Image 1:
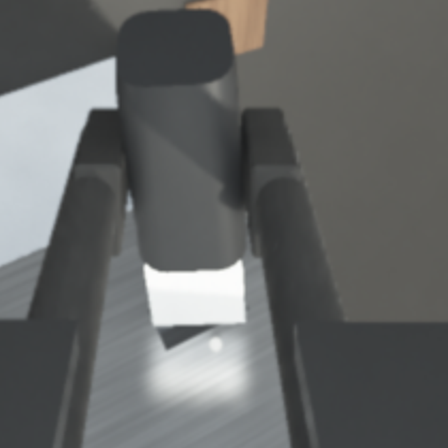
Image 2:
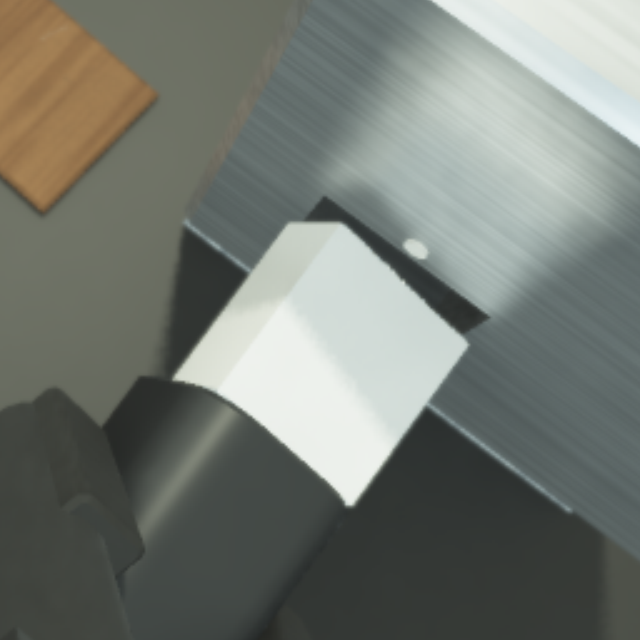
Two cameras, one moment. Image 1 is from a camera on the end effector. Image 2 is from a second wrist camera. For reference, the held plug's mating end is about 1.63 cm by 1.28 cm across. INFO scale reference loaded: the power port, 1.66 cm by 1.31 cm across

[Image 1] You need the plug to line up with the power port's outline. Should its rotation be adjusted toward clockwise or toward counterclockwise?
It should be adjusted toward counterclockwise.
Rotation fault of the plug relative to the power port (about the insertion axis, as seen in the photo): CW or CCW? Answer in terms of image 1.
CW
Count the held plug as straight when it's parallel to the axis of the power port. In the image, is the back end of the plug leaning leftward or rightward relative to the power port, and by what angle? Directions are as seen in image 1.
Leftward, 2°
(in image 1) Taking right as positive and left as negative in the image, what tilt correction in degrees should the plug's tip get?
-2°
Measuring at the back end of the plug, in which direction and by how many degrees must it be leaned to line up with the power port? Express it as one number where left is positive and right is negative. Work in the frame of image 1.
-2°
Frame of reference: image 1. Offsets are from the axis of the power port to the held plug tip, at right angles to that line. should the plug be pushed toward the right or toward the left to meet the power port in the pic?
toward the left
